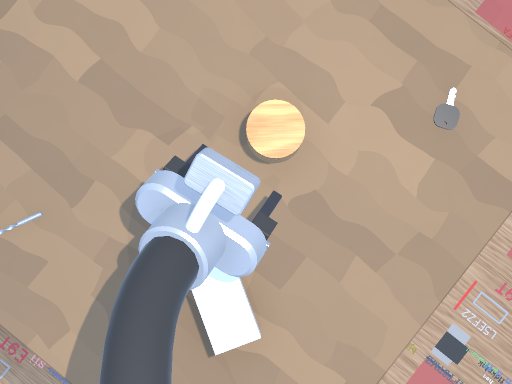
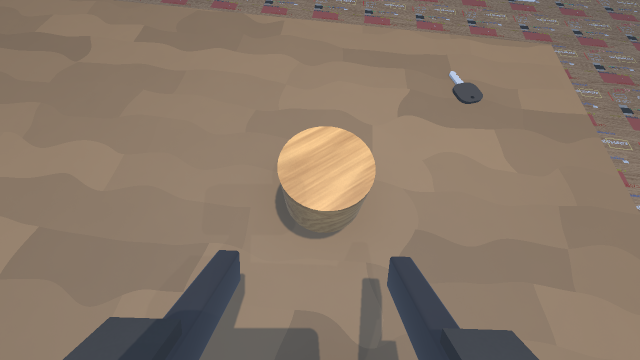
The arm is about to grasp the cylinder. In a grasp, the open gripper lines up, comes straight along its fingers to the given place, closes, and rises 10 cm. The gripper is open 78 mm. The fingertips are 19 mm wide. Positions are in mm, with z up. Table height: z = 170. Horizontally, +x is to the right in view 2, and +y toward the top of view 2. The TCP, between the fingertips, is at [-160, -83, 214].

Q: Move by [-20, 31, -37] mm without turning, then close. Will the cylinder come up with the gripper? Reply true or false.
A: false

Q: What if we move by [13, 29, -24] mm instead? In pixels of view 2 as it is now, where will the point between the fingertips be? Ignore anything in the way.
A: [334, 227]

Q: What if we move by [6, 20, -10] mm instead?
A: [323, 234]

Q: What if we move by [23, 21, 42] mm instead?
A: [371, 201]

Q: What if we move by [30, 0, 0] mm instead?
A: [370, 267]

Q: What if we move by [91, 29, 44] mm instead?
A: [524, 184]

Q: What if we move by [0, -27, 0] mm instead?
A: [313, 327]

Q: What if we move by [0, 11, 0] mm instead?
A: [314, 247]
